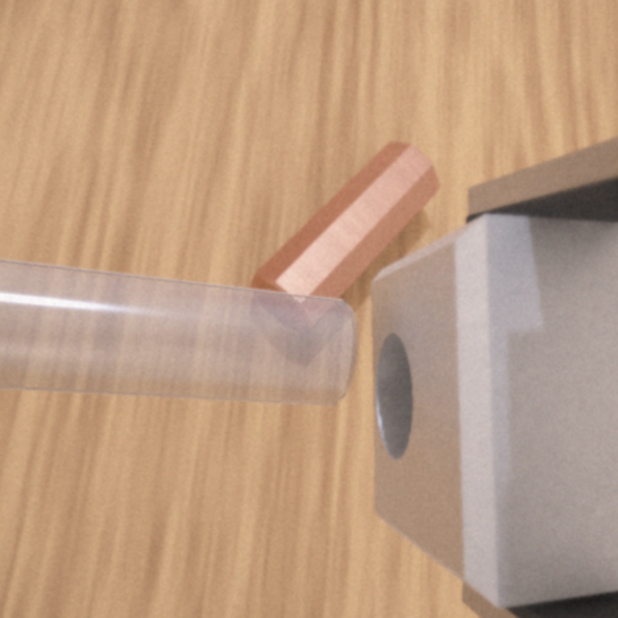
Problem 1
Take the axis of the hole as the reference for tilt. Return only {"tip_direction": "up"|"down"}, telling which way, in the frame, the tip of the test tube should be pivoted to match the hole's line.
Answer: {"tip_direction": "up"}

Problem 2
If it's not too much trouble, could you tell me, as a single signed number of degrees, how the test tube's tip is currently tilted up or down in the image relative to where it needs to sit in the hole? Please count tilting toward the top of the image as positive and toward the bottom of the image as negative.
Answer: -5°

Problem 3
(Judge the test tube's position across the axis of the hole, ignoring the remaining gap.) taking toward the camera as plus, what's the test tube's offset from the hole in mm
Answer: -9.0 mm

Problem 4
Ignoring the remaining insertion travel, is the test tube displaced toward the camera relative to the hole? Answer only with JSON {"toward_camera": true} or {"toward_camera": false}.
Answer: {"toward_camera": false}

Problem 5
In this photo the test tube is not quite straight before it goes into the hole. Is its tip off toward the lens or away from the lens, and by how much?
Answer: Away from the lens, 5°

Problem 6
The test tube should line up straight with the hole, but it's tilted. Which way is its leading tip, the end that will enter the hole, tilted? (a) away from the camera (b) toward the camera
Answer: a

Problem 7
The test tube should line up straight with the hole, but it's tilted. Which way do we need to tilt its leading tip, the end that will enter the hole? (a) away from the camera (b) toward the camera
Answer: b

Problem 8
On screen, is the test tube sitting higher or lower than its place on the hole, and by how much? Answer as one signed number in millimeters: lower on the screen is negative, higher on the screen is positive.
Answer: +6.1 mm
